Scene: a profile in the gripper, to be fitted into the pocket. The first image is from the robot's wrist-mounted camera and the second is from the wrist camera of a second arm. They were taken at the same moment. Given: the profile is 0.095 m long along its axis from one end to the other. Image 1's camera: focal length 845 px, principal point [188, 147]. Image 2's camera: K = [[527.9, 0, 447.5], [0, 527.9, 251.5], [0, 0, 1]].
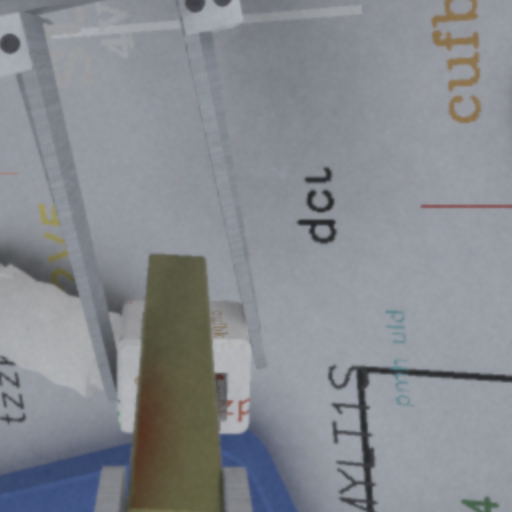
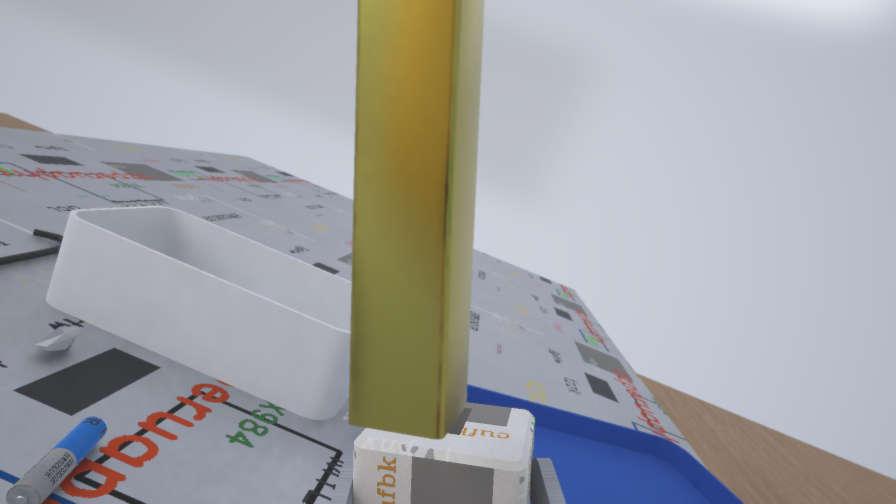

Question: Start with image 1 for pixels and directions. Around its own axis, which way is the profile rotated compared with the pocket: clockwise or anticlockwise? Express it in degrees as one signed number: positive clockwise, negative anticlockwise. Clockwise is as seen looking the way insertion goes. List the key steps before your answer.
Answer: Across its tip, its midline runs from [147, 279] to [204, 283]
Matched to the pocket, that would run from [147, 281] to [204, 281]
So it's rolled about 3° clockwise
Final answer: 3

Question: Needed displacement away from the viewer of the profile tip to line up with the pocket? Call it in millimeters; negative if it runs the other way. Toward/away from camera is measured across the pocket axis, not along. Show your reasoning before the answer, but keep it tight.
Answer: Image 1: tip at [175, 281], pocket at [199, 397]
Image 2: tip at [410, 412], pocket at [434, 416]
Let g be the gap along the axis, d the offset away from image 1's camera, and s the offset to the right in image 1
s ≈ -6.0 mm
In image 1 it looks -29.1 mm out along the axis: 0.54 g + 0.84 d + 0.02 s = -29.1
In image 2 it looks 0.5 mm out along the axis: 0.92 g + 0.38 d + 0.08 s = 0.5
Solving: g = 20.9 mm, d = -47.9 mm
Final answer: 47.9
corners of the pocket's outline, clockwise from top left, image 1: [172, 372], [228, 372], [226, 421], [171, 421]
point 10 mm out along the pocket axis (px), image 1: [200, 416]
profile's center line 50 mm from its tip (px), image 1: [174, 387]
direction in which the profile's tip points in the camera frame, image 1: [-0.01, -0.28, 0.96]
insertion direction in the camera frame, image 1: [-0.01, -0.28, 0.96]
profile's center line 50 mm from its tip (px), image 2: [421, 89]
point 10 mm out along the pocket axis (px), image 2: [435, 378]
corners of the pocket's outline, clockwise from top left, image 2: [412, 400], [472, 408], [459, 435], [392, 425]
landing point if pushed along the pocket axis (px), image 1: [176, 249]

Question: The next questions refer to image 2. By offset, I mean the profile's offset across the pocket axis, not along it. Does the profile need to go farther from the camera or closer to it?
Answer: Farther from the camera, by 48.1 mm.

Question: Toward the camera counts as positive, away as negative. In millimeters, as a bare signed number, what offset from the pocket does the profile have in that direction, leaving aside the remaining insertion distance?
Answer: 48.1
